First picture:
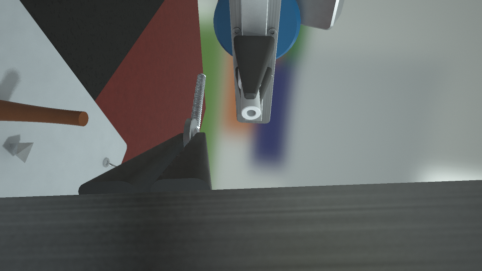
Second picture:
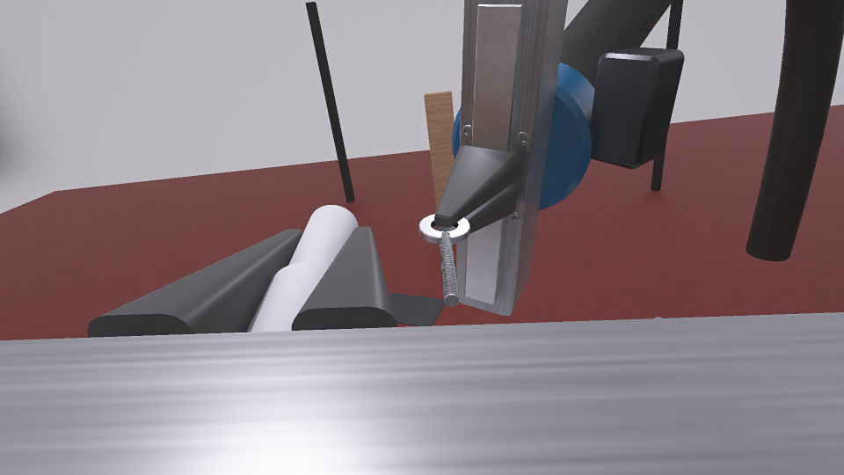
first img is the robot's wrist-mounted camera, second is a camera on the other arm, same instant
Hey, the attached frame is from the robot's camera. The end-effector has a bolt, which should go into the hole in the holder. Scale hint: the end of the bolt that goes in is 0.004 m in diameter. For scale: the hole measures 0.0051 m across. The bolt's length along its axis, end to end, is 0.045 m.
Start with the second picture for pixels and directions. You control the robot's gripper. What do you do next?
Shift the bolt 29.0 mm left and 19.1 mm towards the camera. Then guide it straight in.
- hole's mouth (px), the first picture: [251, 113]
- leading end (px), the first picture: [201, 76]
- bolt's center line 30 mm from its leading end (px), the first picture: [194, 126]
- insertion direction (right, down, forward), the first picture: [-0.01, -0.79, 0.62]
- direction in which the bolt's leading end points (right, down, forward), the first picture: [-0.01, -0.79, 0.62]
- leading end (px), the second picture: [451, 300]
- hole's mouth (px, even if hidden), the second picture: [334, 225]
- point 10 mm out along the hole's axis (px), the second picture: [341, 205]
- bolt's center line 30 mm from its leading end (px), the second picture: [445, 239]
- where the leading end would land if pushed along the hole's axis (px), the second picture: [451, 301]
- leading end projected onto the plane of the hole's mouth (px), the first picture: [201, 76]
